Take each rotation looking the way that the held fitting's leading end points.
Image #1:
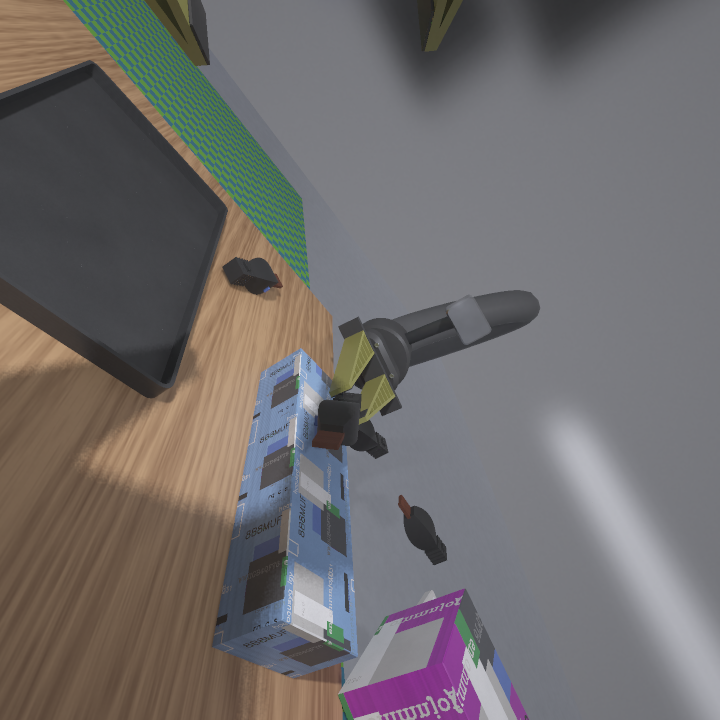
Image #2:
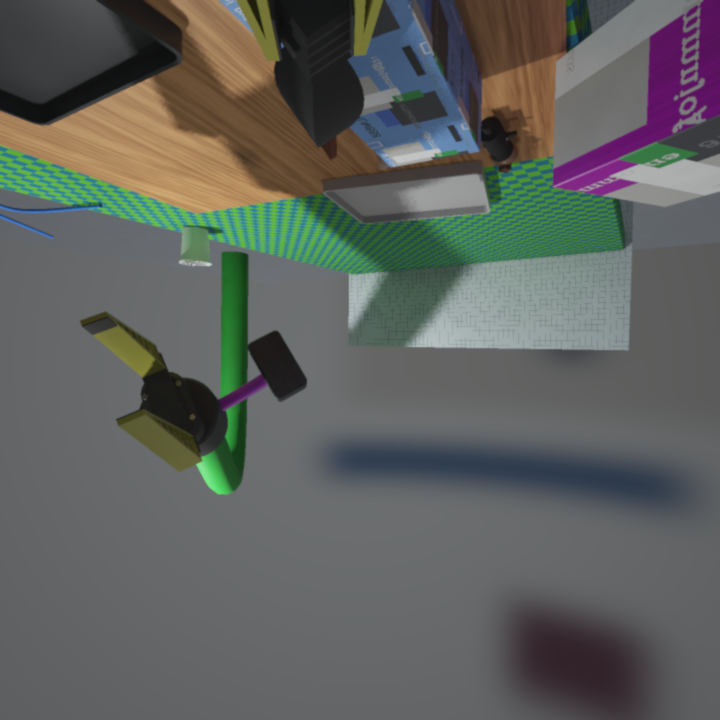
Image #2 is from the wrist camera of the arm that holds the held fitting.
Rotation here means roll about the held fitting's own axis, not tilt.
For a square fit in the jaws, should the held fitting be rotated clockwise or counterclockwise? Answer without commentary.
clockwise
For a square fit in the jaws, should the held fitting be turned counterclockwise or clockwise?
clockwise
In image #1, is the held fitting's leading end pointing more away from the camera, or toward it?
toward
